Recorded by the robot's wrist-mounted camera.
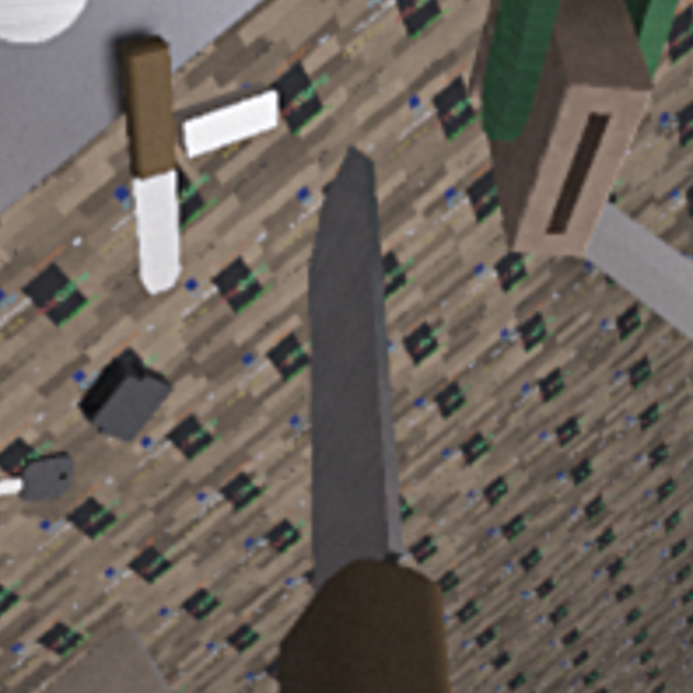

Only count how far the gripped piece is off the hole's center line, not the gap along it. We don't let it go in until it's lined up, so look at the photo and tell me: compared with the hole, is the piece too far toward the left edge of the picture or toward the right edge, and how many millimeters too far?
Toward the left edge, 29.2 mm
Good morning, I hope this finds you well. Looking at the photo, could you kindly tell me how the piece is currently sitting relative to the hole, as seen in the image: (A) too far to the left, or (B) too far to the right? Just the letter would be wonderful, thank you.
A
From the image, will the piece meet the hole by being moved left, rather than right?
No
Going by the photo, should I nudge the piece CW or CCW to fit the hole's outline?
Nudge it 13° CCW.
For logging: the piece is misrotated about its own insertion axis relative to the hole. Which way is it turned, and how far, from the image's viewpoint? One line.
clockwise 13 degrees
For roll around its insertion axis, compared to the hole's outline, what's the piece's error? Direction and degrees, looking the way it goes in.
Clockwise 13°
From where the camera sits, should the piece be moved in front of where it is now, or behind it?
behind
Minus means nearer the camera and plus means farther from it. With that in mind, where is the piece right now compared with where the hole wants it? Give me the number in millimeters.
-11.2 mm
